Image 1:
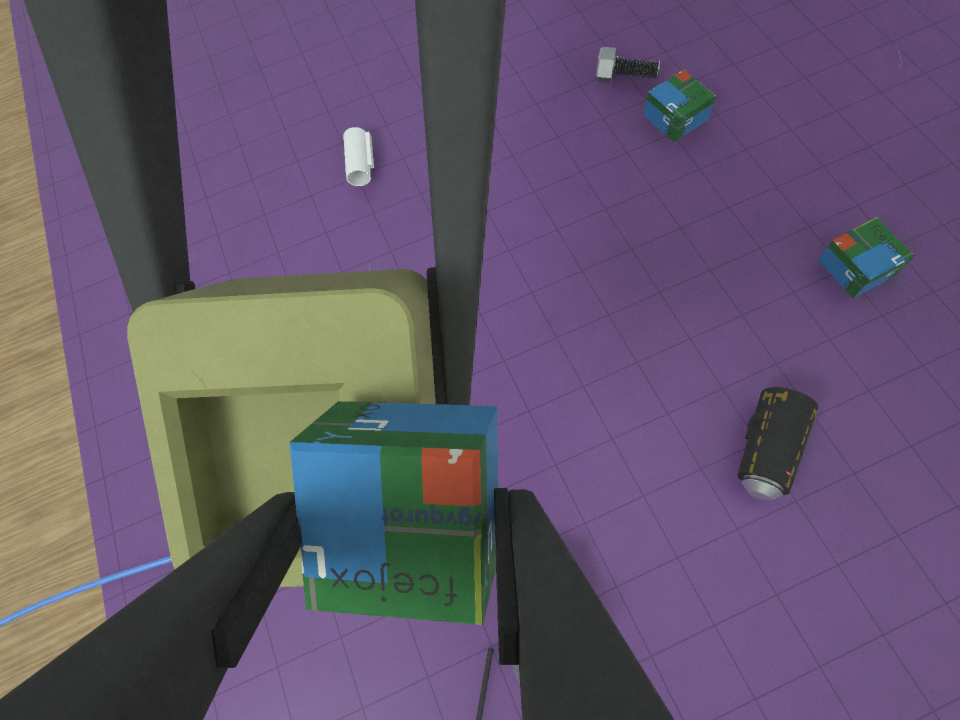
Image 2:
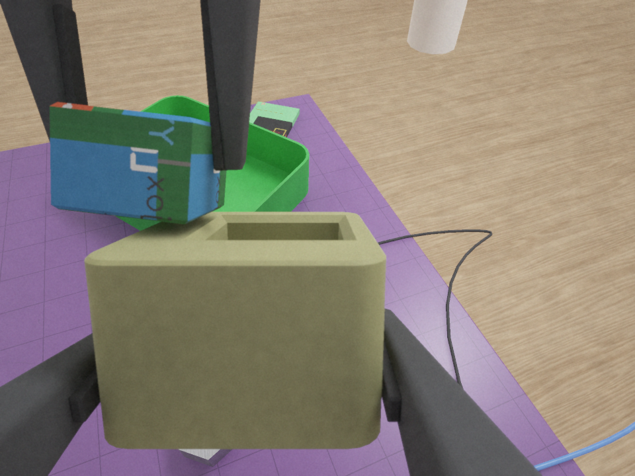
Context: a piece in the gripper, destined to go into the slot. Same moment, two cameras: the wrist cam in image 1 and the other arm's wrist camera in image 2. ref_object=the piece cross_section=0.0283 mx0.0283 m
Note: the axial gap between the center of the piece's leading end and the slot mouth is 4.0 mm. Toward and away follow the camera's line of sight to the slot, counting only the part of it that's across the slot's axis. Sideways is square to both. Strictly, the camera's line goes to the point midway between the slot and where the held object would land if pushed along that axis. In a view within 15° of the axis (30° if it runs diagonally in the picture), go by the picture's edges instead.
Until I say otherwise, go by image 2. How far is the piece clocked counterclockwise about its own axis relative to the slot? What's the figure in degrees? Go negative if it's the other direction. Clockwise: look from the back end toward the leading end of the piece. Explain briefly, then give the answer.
Across its leading end, its midline runs from (94, 202) to (204, 215)
Matched to the slot, that would run from (93, 202) to (204, 214)
So it's rolled about 2° clockwise
Answer: -2
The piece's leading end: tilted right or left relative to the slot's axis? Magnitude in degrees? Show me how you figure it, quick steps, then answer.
Leading end at (149, 208)
20 mm back along its center line: (152, 122)
If it were straight, that would be at (142, 121)
The difference has a component of 10.3 px right
At about 4.69 px/mm, that's 10.3 / 4.69 = 2.2 mm
Its back end leans asin(2.2 / 20) = 6° that way, so its leading end points left
Answer: 6° left
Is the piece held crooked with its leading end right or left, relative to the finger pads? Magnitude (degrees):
8° left
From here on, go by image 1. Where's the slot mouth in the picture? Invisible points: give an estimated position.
(264, 475)
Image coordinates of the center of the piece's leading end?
(420, 476)
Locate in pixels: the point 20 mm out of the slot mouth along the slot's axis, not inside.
(217, 528)
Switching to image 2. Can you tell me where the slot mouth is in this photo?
(277, 225)
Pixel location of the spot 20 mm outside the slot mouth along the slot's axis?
(275, 139)
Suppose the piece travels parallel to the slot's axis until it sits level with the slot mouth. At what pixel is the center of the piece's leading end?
(150, 225)
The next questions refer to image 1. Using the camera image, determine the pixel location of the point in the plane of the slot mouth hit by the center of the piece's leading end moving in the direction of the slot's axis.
(423, 467)
